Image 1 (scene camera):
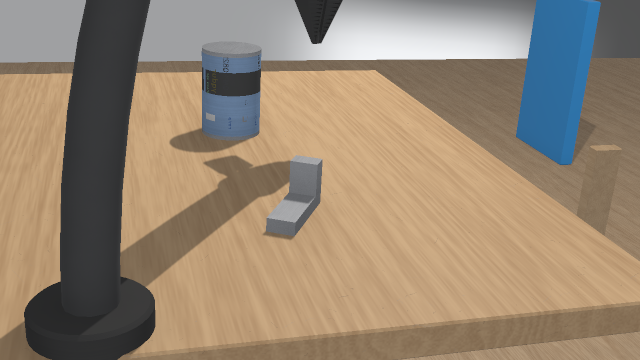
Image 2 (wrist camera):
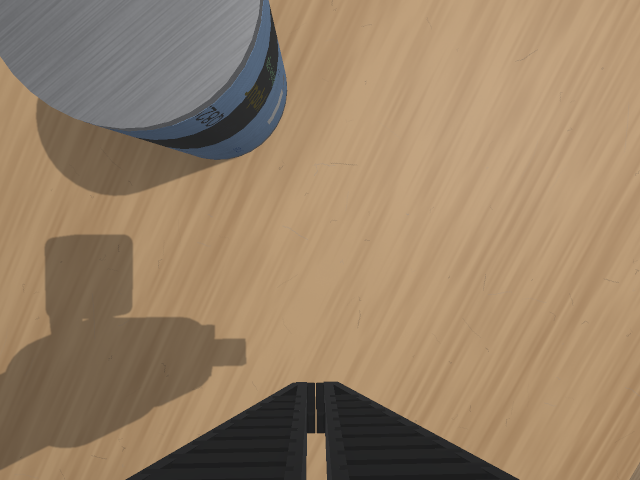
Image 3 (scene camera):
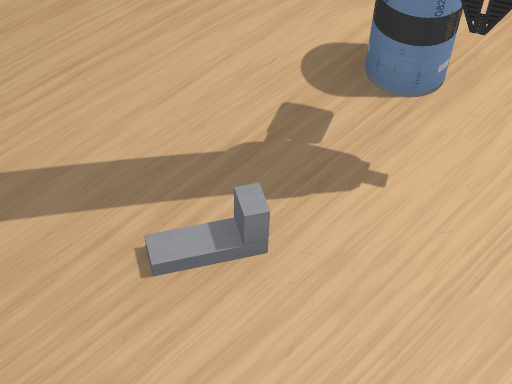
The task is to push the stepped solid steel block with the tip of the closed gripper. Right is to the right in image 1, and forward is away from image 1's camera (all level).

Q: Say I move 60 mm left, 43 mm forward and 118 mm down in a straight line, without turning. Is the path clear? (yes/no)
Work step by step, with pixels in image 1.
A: Path of the gripper's tip: (316, 43) to (265, 125)
Height above the table: 129 mm to 12 mm
After 99 mm, the body of the gripper hits the can at (257, 51).
Answer: no
